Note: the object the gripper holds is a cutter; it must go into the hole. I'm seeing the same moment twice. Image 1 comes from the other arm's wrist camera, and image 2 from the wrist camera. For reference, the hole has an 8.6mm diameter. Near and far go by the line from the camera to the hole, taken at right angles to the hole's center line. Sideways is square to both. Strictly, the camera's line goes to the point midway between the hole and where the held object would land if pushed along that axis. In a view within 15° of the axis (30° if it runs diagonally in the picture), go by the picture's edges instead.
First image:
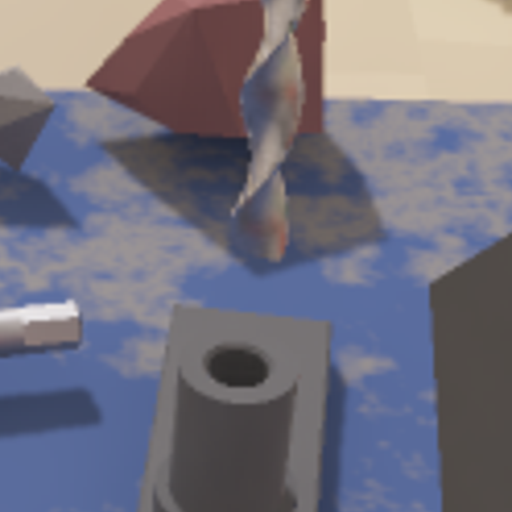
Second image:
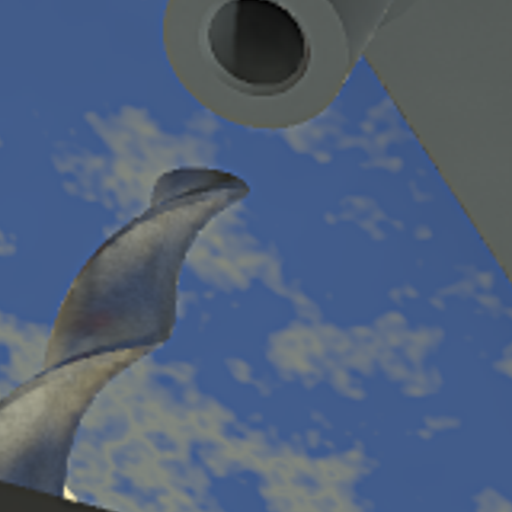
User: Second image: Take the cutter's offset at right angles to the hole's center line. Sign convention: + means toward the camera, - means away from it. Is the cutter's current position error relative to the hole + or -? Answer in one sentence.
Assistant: The error is -.

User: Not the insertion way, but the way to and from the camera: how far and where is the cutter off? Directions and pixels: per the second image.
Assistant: 2.2 mm too far from the camera

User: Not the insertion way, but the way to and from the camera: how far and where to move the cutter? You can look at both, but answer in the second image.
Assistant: 2.2 mm closer to the camera

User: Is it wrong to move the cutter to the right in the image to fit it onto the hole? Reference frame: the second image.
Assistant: Yes
